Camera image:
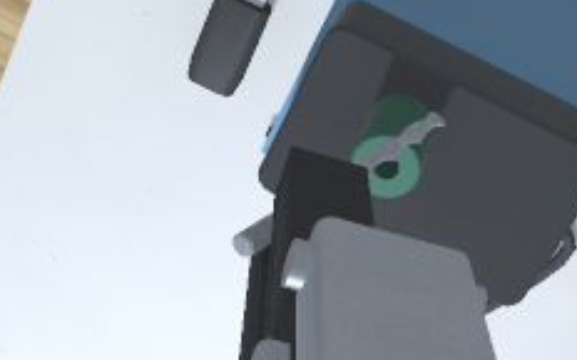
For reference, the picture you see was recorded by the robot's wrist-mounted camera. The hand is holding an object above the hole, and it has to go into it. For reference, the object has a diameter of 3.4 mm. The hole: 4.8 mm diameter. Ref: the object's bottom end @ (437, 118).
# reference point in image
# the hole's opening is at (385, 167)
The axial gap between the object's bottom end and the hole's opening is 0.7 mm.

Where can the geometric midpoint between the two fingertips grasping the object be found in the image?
(307, 215)
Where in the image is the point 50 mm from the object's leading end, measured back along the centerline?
(268, 229)
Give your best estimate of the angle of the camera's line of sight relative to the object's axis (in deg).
32.6°
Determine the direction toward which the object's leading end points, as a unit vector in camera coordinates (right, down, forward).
[0.51, -0.16, 0.84]
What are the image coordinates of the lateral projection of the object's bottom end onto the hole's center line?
(384, 169)
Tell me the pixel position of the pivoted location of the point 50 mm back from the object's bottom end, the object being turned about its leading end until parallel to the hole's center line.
(392, 272)
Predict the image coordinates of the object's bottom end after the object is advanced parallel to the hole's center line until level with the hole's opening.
(438, 117)
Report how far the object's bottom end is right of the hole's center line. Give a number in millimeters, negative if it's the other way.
6.0
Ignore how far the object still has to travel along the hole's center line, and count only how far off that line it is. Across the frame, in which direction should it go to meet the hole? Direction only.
left
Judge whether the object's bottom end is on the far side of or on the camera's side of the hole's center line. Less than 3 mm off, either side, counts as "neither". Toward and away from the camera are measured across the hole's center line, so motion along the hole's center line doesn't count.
Camera's side
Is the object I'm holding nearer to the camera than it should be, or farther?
It's nearer than it should be.
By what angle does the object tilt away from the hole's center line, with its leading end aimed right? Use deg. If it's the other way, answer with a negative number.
20.3
